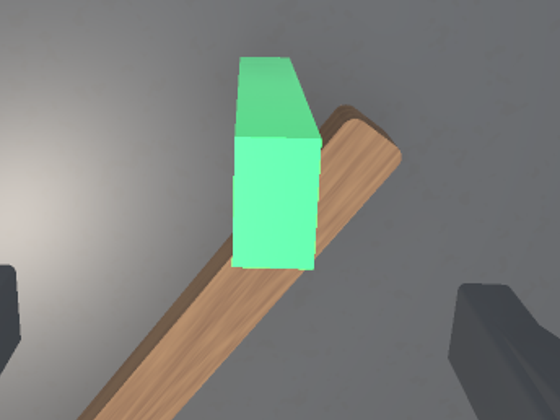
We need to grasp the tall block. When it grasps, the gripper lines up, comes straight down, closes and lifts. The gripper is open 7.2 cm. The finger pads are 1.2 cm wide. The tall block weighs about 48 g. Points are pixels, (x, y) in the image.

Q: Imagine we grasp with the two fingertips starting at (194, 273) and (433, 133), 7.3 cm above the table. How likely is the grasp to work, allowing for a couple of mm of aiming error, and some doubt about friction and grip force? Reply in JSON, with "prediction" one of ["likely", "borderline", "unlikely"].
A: {"prediction": "borderline"}
